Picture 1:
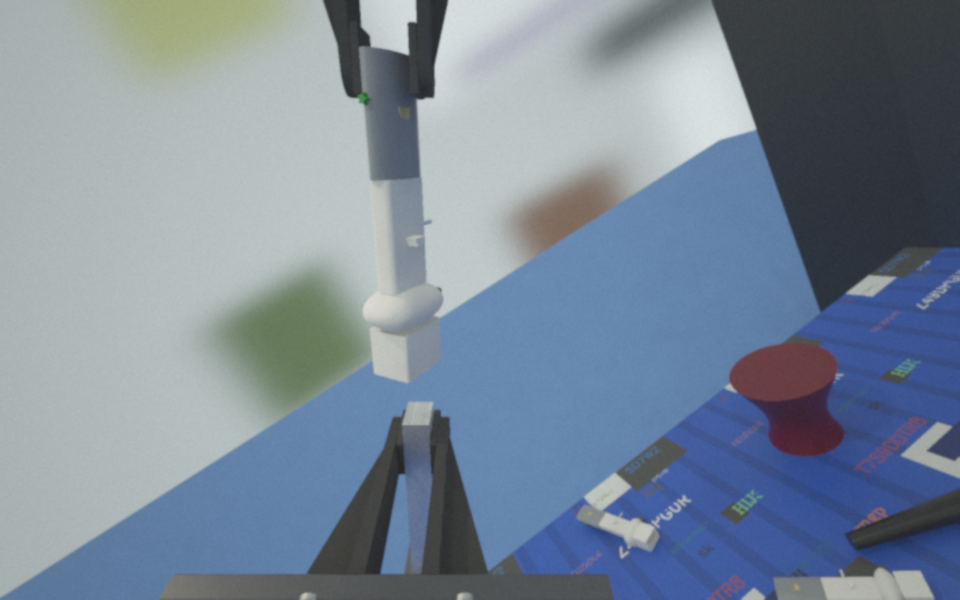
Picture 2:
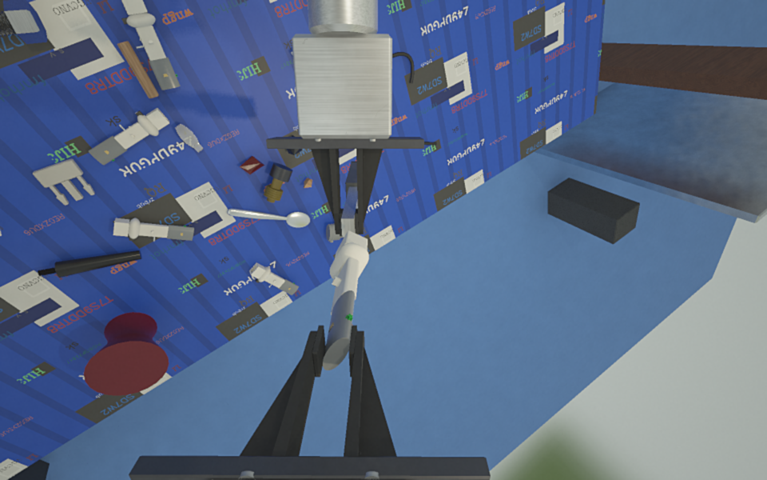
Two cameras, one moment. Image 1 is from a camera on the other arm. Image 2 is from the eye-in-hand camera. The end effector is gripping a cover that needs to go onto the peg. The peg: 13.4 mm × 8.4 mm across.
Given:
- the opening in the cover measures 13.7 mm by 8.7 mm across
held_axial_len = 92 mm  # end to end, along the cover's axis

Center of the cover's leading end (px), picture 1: (408, 366)
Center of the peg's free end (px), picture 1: (418, 413)
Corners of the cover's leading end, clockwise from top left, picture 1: (372, 374), (408, 351), (442, 359), (408, 384)
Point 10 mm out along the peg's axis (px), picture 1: (416, 386)
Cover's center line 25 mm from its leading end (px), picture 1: (404, 294)
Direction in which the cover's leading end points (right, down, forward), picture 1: [0.01, 0.95, 0.32]
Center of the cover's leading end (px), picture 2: (351, 246)
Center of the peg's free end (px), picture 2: (347, 228)
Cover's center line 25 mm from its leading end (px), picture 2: (348, 267)
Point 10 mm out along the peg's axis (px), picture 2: (346, 234)
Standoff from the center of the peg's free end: 13.7 mm
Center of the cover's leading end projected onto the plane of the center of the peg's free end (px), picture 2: (353, 236)
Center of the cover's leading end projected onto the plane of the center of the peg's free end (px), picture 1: (410, 402)
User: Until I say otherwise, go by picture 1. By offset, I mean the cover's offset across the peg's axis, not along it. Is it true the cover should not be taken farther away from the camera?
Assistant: Yes
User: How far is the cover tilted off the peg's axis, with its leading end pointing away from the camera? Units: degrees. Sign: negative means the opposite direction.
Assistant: 0
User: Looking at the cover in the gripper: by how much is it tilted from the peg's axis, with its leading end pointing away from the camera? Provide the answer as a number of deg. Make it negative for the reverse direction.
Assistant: 0
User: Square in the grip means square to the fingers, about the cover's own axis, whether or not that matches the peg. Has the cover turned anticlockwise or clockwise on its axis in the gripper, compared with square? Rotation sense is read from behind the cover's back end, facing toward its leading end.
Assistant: Clockwise
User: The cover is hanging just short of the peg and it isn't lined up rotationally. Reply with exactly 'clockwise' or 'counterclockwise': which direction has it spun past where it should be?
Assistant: clockwise
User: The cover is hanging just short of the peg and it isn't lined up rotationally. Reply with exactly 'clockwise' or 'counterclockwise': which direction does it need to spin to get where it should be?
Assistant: counterclockwise
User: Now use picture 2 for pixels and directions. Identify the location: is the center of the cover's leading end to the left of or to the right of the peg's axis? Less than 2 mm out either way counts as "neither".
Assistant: Right
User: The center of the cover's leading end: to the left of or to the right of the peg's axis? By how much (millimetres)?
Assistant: 4.5 mm right
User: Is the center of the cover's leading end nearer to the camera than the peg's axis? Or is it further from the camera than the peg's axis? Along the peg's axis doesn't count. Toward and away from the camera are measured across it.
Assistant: Further
